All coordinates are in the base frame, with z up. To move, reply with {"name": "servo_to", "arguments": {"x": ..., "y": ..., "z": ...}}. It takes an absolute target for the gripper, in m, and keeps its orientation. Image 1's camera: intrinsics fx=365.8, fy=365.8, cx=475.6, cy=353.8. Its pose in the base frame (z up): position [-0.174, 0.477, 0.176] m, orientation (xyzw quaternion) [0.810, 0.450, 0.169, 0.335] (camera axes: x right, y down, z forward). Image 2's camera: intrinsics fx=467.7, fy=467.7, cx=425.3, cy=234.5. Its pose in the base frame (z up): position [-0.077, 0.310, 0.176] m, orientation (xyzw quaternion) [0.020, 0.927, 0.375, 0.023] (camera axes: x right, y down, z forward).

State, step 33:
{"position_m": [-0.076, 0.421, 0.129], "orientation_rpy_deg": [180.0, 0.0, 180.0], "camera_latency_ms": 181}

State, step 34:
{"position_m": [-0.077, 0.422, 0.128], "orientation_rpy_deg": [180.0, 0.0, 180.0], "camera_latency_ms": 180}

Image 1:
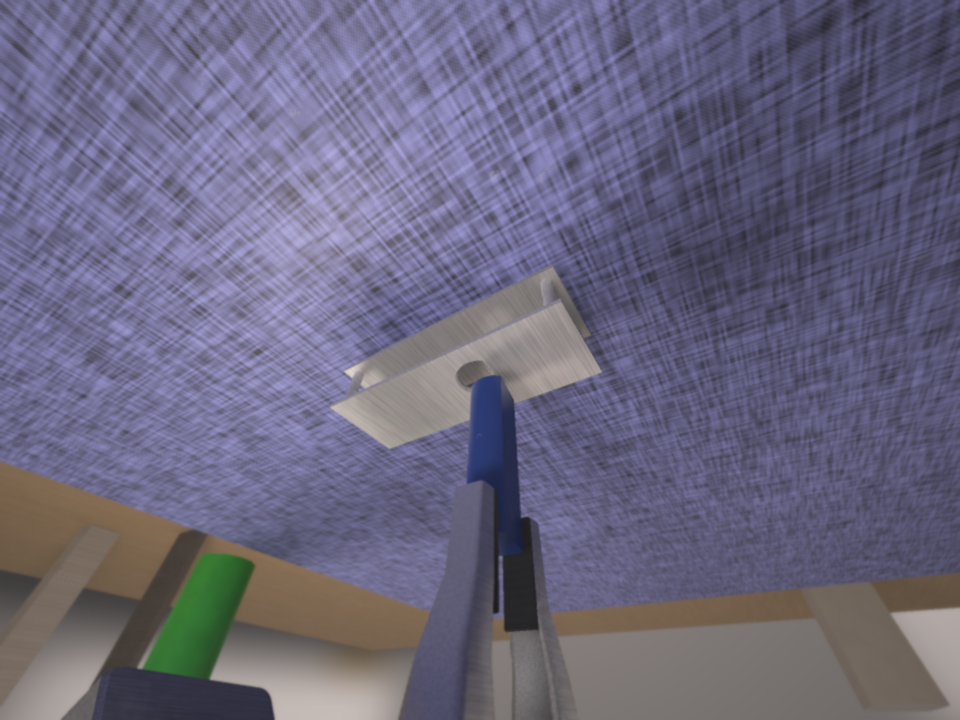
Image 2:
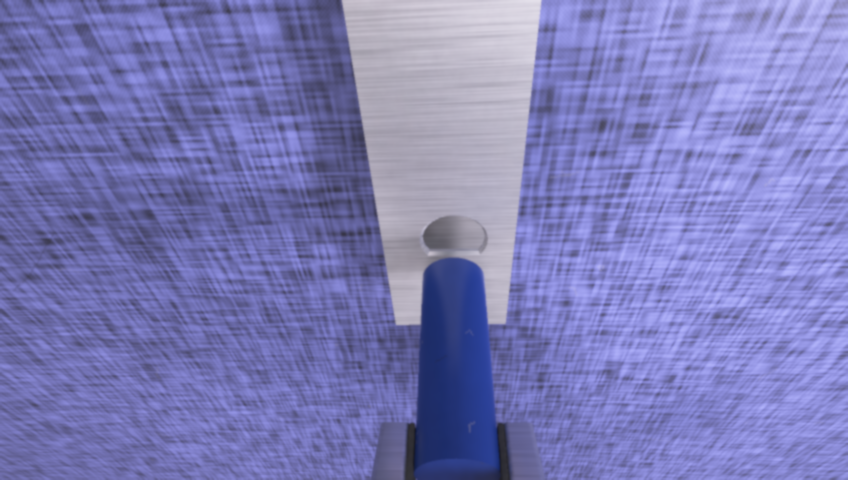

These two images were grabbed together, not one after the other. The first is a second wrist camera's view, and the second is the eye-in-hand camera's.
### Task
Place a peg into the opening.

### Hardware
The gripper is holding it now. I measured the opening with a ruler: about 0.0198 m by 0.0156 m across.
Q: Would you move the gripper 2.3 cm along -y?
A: {"name": "servo_to", "arguments": {"x": -0.077, "y": 0.399, "z": 0.128}}
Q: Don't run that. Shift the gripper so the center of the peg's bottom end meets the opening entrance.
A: {"name": "servo_to", "arguments": {"x": -0.077, "y": 0.415, "z": 0.118}}
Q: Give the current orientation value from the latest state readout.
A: [180.0, 0.0, 180.0]
